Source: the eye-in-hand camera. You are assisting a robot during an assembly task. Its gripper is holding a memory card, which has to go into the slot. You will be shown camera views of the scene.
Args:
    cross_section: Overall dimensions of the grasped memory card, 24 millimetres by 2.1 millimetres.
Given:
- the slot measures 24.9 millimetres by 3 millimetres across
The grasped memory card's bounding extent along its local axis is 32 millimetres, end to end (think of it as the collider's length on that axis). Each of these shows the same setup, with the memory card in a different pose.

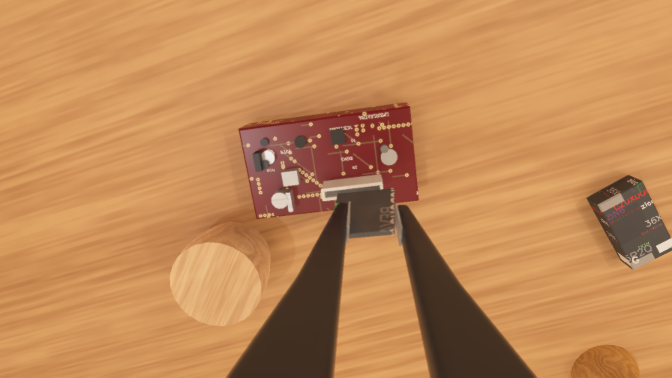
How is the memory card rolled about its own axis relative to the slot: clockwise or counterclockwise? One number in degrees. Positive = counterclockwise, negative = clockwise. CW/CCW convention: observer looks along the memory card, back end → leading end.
1
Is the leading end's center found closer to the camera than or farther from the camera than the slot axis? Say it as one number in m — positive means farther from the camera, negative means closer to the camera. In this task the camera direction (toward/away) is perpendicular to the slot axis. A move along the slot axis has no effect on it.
-0.0027
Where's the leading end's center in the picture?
x=366, y=192
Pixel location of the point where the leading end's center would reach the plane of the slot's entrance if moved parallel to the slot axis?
x=365, y=186

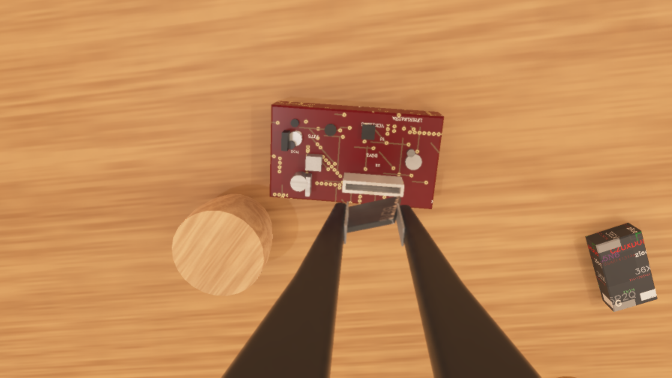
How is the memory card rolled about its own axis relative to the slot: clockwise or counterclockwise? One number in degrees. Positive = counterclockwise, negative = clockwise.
20
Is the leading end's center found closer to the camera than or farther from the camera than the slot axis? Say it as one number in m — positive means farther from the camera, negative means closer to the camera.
0.0026
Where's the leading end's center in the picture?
x=372, y=203
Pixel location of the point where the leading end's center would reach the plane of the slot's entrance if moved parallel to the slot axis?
x=372, y=194

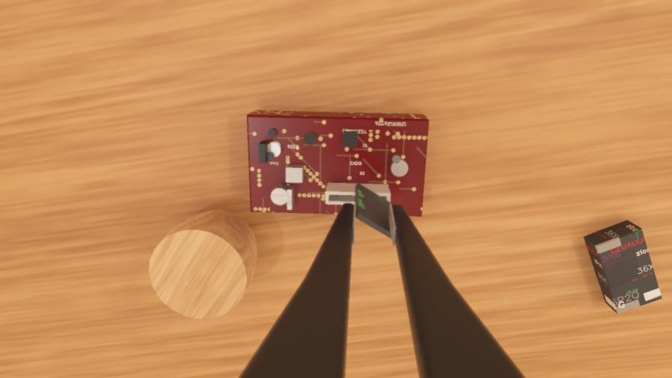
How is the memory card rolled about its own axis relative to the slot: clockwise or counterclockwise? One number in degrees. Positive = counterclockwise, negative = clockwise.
-31
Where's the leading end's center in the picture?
x=380, y=198
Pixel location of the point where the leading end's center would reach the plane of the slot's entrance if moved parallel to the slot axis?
x=380, y=197

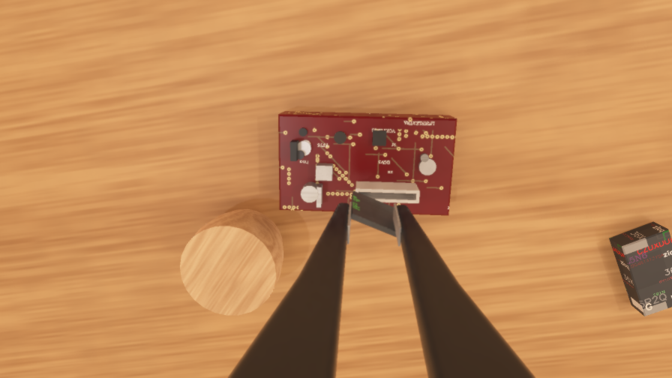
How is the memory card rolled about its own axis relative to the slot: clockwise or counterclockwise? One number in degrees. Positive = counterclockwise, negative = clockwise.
-21
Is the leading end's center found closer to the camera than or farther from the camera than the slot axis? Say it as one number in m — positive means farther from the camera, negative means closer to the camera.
0.0010
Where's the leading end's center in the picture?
x=378, y=203
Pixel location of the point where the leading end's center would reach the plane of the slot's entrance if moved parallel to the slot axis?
x=378, y=200

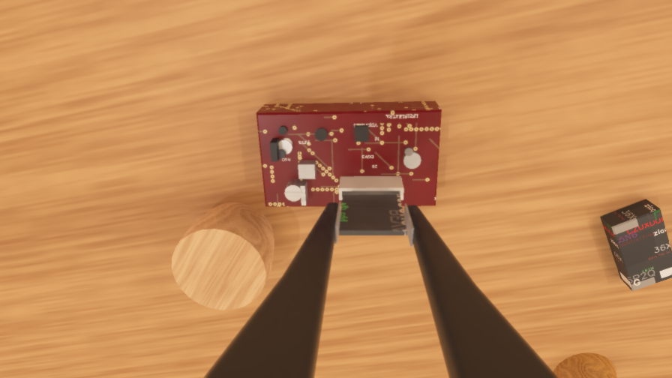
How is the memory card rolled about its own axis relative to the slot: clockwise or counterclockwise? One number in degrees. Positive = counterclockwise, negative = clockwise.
0
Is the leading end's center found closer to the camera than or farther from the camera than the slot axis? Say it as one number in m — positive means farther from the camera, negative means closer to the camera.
0.0001
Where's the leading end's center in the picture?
x=371, y=196
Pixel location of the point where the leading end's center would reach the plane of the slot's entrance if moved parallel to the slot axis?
x=371, y=194
